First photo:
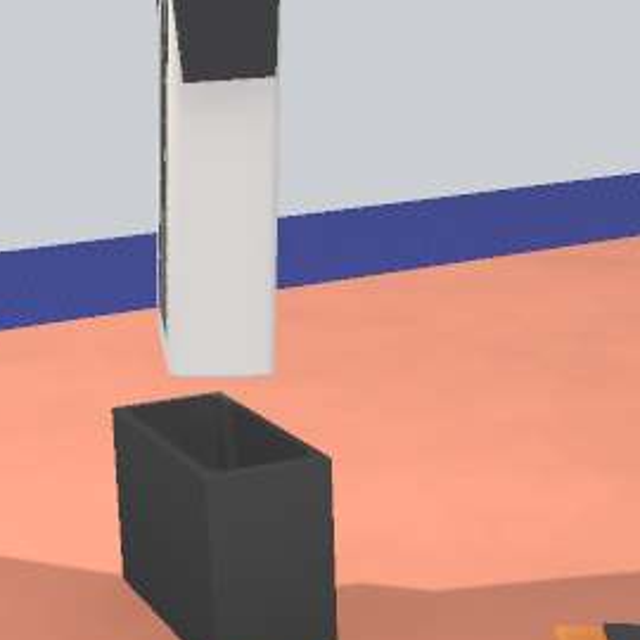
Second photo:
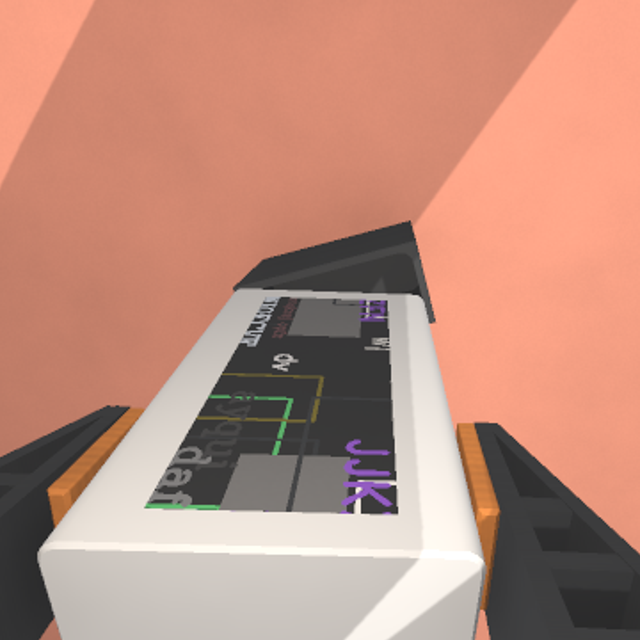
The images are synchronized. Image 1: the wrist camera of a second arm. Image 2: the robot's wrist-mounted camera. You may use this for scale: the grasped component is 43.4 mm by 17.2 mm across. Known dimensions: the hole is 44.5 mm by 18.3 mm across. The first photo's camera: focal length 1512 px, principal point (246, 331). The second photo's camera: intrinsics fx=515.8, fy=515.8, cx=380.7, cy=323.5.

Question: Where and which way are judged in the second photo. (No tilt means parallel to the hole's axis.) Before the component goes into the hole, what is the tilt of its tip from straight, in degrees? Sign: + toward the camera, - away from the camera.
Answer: +3.0°

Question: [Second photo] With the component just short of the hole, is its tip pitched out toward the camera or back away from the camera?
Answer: Out toward the camera

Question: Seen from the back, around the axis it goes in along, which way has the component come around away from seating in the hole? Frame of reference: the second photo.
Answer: Clockwise

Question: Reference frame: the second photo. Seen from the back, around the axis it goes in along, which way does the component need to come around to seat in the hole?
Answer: Counterclockwise

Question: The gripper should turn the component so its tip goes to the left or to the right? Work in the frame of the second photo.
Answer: So the tip goes to the right.

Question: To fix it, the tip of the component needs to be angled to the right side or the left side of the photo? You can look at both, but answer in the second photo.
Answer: It needs to be angled to the right side.

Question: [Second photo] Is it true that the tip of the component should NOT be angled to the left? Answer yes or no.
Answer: yes
